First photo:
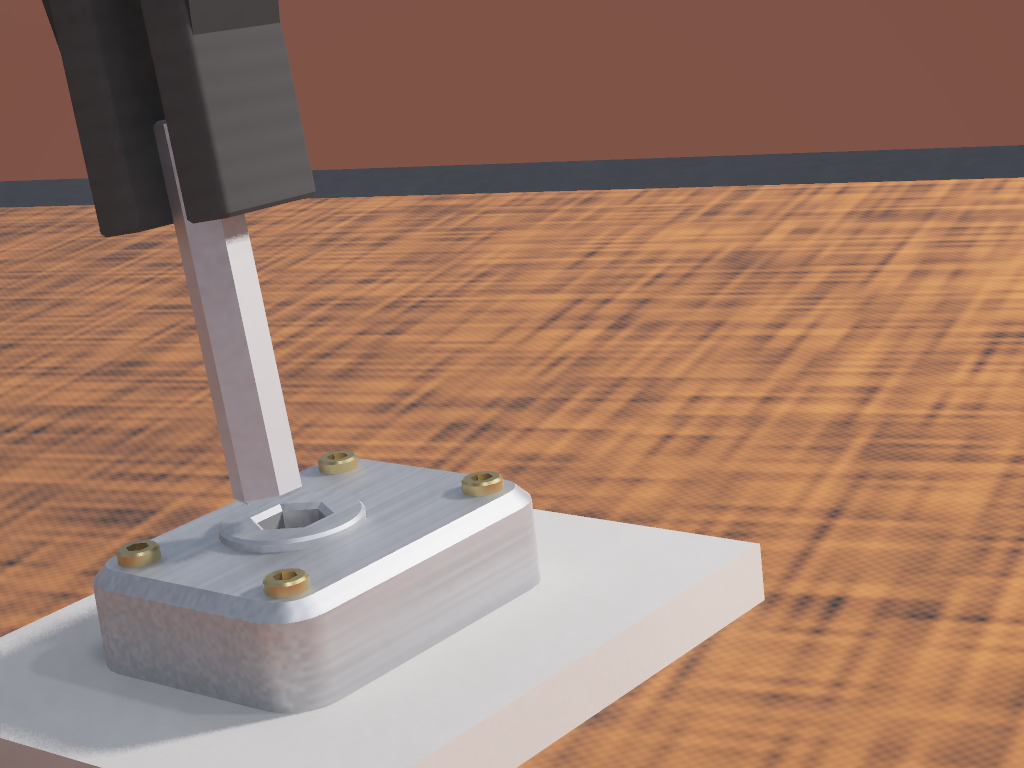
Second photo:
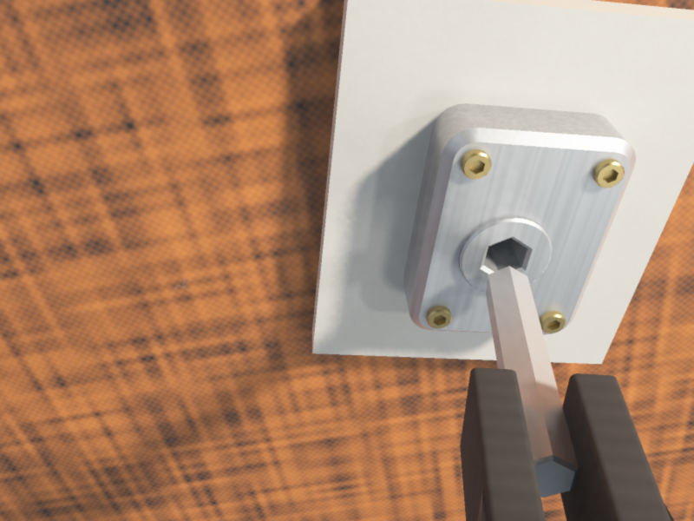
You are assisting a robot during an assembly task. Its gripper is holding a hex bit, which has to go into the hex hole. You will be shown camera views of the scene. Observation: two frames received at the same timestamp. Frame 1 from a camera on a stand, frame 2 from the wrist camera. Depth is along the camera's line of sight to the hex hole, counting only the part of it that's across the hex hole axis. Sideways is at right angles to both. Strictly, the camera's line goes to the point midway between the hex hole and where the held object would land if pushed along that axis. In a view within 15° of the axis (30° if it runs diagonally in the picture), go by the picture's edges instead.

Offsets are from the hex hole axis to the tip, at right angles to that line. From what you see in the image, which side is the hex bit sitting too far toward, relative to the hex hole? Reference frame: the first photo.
The left

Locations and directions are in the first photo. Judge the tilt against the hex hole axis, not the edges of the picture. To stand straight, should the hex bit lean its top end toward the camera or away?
toward

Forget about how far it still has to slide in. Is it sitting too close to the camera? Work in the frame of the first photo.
Yes

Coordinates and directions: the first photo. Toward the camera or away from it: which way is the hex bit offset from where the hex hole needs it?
Toward

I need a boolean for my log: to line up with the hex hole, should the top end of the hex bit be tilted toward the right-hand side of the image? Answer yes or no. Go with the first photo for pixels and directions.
yes
